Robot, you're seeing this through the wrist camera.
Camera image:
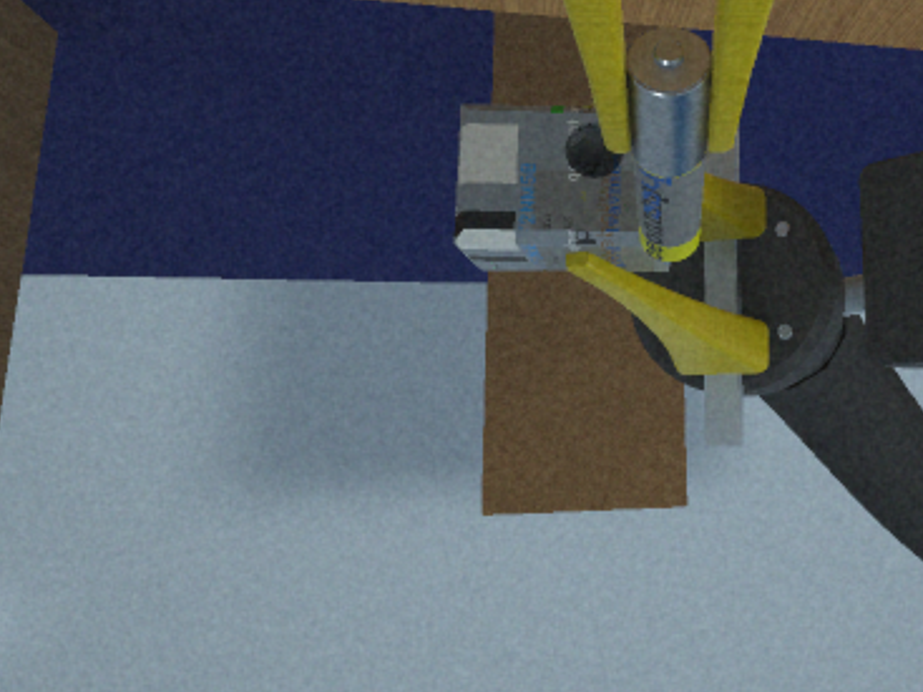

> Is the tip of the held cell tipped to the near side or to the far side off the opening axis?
near side
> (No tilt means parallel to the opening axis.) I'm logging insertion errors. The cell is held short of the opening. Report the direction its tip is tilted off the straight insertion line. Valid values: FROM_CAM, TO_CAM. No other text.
TO_CAM
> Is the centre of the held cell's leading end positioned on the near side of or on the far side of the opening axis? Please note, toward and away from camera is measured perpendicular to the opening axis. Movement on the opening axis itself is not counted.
near side
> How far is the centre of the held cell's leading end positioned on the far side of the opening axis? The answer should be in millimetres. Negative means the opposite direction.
-19
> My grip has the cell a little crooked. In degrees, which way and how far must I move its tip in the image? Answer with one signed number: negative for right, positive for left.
2°
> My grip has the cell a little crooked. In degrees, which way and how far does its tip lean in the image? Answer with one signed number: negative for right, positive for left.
-2°
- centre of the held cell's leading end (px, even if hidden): (669, 236)
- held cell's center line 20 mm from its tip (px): (669, 172)
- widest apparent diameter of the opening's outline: 59 px
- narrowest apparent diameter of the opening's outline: 55 px
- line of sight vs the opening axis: 22 deg
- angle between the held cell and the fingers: 0 deg
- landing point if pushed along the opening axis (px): (668, 245)
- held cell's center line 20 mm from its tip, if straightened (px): (675, 201)
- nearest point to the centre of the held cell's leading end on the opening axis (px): (592, 136)
